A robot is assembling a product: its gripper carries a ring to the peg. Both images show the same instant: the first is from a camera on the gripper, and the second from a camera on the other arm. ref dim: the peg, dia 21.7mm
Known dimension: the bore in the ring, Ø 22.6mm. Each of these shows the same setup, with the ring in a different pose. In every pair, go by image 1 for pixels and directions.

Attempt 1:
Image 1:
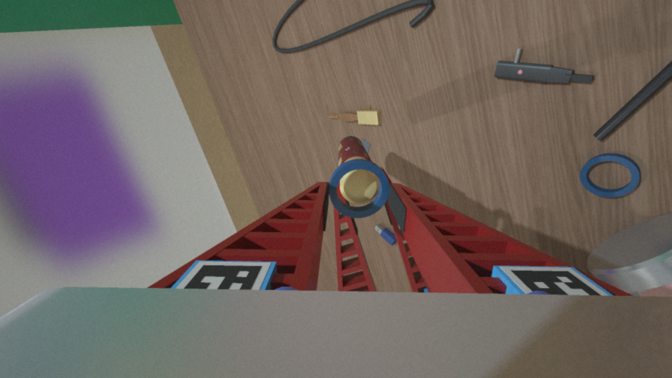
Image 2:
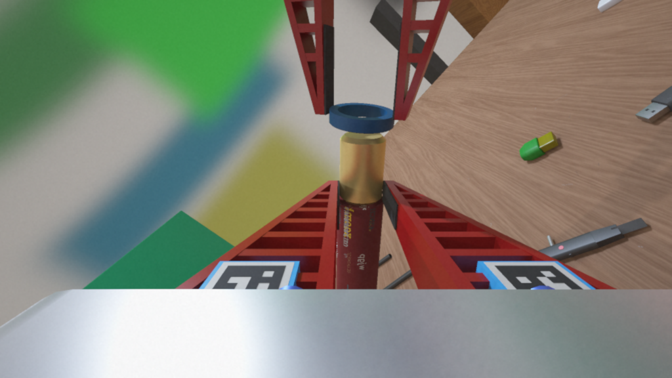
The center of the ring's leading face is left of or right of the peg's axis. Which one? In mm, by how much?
Left, 1 mm
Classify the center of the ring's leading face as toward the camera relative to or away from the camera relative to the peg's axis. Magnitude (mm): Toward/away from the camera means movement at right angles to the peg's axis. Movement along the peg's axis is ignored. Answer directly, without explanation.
Toward, 2 mm
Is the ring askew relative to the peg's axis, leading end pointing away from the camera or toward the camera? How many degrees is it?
Toward, 6°
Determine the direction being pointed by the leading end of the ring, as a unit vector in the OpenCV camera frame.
[-0.07, -0.37, 0.93]

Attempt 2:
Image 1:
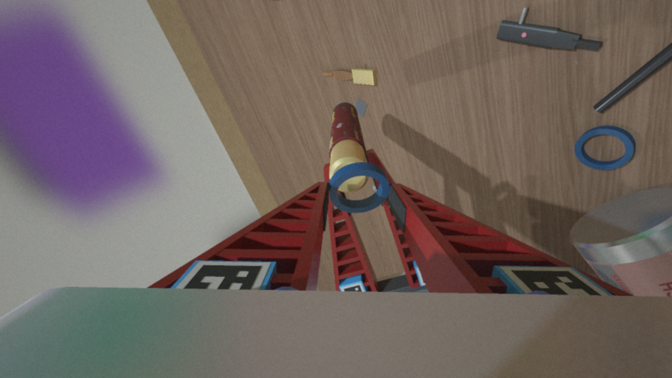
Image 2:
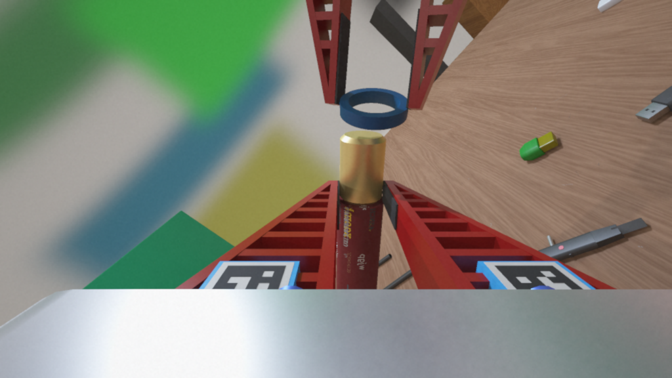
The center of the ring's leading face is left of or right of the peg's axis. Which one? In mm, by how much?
Right, 4 mm
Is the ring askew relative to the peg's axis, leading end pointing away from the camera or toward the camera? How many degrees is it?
Toward, 17°
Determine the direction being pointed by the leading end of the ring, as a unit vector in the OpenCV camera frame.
[-0.09, -0.70, 0.71]
